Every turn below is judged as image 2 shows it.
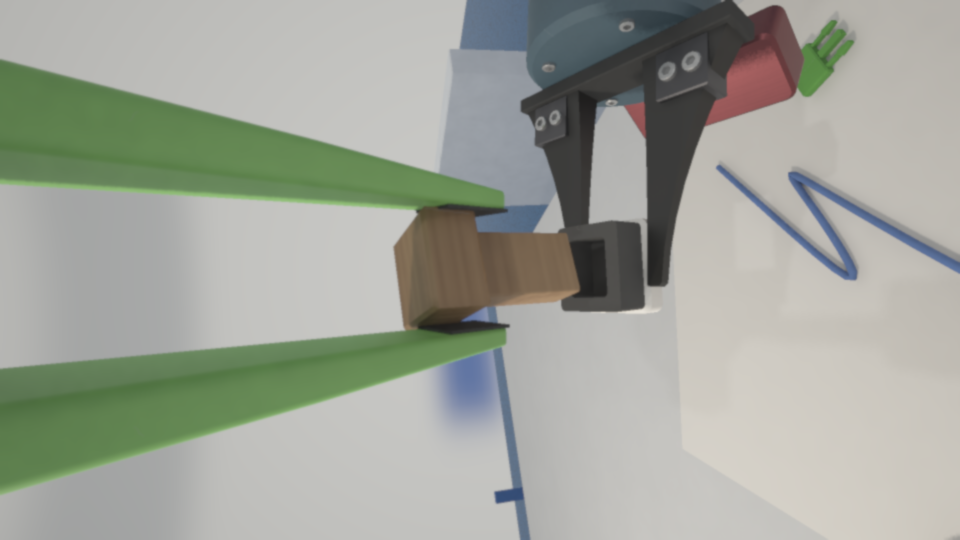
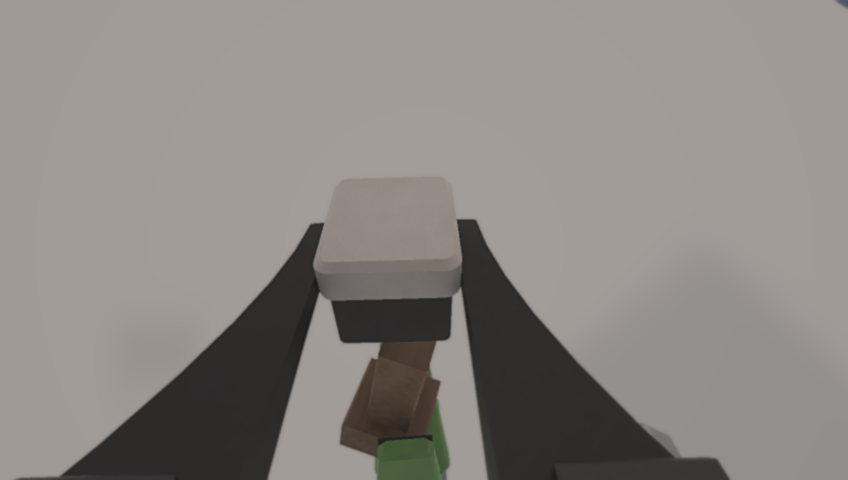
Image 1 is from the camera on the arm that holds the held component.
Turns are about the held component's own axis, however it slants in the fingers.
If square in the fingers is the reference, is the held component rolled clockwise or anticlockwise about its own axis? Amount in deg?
Clockwise, 18 degrees
